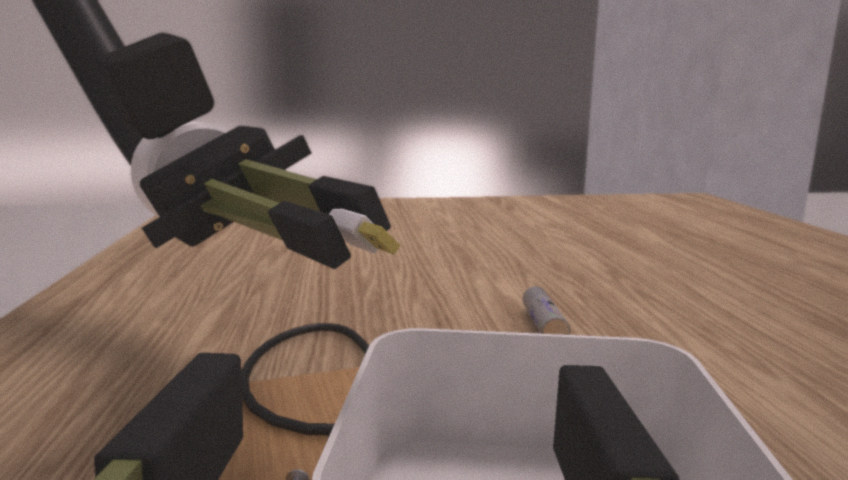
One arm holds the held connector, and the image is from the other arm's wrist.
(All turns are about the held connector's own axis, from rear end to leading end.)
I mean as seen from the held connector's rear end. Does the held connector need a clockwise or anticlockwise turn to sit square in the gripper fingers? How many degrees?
Anticlockwise, 20°
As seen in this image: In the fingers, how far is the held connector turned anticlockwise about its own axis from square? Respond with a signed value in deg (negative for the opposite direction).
20
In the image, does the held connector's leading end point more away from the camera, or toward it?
Toward
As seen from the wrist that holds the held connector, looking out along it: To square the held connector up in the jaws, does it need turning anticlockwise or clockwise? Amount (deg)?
Anticlockwise, 20°
